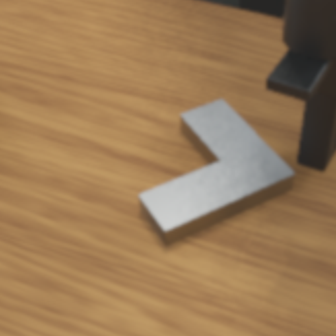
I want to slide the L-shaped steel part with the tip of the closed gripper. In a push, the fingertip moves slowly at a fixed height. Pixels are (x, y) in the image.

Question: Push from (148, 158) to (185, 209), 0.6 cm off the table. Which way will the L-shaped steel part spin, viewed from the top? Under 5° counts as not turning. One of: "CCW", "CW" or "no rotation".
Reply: CCW
